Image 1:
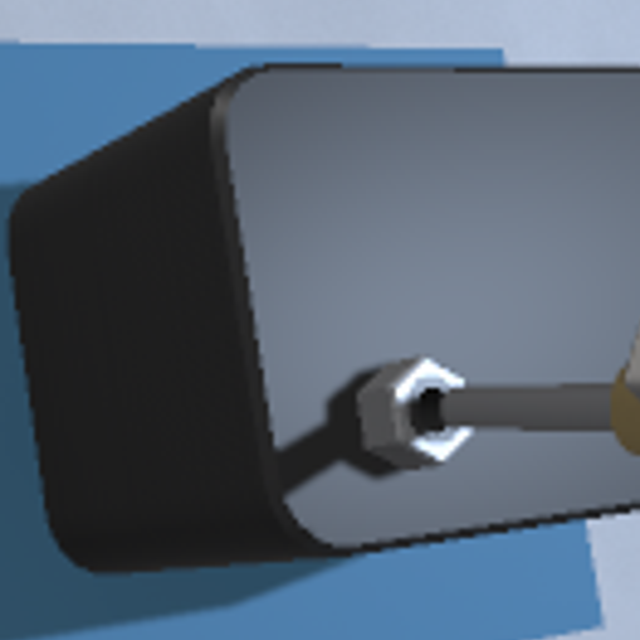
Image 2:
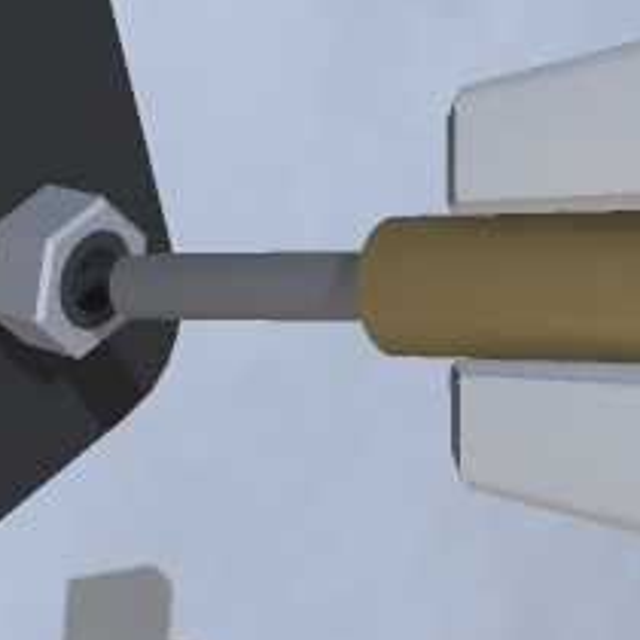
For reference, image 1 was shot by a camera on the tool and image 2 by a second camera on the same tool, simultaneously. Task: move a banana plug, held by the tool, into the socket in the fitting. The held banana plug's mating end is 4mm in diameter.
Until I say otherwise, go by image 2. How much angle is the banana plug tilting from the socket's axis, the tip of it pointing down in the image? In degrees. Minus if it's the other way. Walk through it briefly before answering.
Tip at (121, 286)
30 mm back along its center line: (619, 286)
If it were straight, that would be at (592, 410)
The difference has a component of 127.2 px up in the image
At about 19.74 px/mm, that's 127.2 / 19.74 = 6.4 mm
Its tail end leans asin(6.4 / 30) = 12° that way, so its tip points down in the image
Answer: +12
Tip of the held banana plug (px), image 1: (449, 407)
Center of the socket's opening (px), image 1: (434, 409)
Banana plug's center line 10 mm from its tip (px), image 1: (549, 407)
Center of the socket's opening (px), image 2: (95, 279)
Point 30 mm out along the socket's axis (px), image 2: (554, 400)
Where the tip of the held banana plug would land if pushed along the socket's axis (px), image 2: (96, 279)
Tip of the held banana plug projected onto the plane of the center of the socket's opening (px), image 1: (434, 410)

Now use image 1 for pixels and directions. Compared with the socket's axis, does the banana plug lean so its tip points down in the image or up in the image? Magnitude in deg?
9 degrees up
